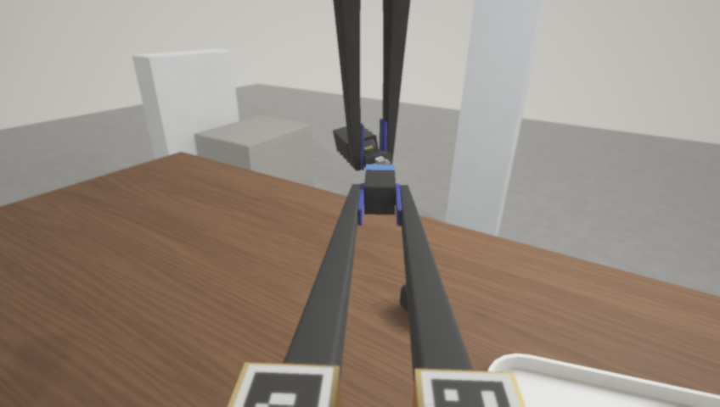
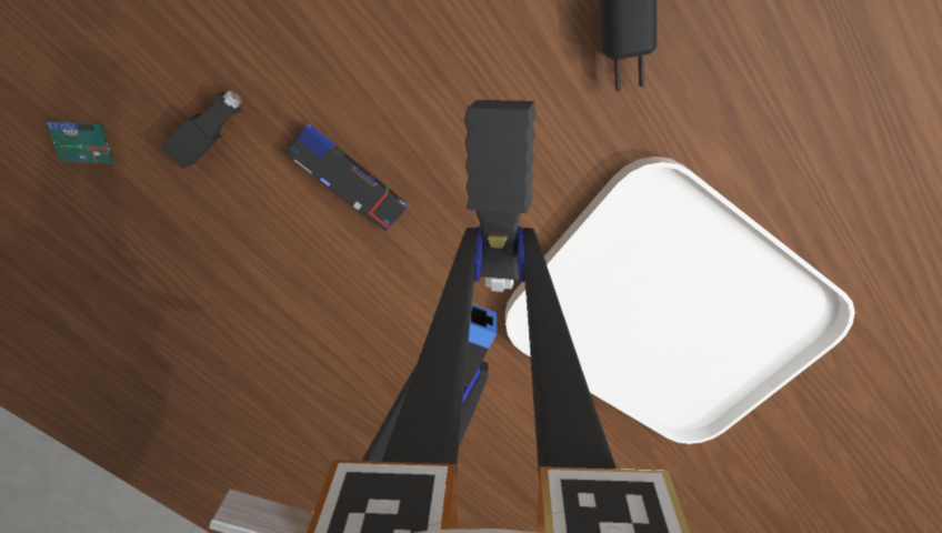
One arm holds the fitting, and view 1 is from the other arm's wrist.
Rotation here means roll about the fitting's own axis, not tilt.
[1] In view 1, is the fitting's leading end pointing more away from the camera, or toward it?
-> toward
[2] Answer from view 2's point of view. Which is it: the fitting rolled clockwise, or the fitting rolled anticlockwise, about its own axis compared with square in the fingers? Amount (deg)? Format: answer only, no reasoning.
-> 10° clockwise
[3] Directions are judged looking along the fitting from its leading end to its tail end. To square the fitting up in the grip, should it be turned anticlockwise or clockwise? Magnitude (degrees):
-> 10° clockwise
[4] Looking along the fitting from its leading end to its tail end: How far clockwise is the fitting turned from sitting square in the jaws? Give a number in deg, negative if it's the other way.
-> -10
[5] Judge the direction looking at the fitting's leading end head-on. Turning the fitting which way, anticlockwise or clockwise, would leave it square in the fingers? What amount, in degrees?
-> 10° clockwise
